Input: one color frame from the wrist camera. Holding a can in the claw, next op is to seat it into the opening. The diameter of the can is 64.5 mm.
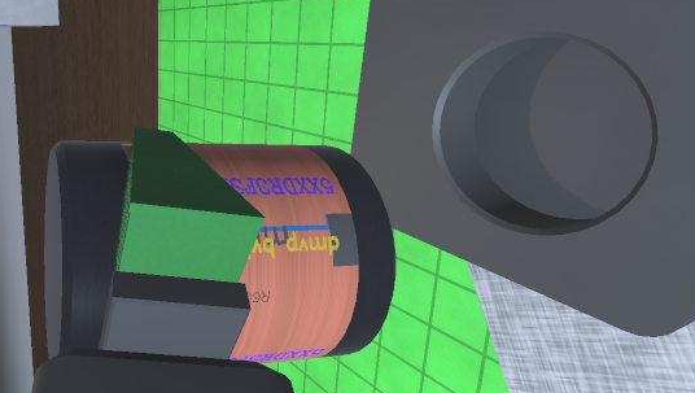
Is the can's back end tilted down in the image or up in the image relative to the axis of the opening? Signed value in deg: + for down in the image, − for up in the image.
-8.4
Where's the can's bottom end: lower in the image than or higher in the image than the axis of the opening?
lower
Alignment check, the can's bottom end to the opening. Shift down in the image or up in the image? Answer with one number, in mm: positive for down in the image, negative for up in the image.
-24.3
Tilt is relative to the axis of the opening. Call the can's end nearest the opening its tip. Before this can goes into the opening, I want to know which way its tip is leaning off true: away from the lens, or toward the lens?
Toward the lens
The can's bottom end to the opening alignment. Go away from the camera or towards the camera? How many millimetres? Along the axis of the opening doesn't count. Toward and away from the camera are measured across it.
towards, 19.7 mm
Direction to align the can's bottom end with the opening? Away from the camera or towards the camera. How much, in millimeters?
towards, 19.7 mm
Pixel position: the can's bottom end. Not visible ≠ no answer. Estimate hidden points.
(327, 246)
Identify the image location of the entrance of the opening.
(525, 134)
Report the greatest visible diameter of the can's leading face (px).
196 px
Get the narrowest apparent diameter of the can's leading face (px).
114 px
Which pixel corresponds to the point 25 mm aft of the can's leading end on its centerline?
(256, 249)
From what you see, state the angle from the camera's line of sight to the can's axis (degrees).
56.1°
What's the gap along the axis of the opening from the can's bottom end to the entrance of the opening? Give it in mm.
83.6 mm
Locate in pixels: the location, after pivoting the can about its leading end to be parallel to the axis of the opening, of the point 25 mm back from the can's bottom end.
(264, 261)
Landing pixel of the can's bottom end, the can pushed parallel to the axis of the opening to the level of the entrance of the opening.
(490, 208)
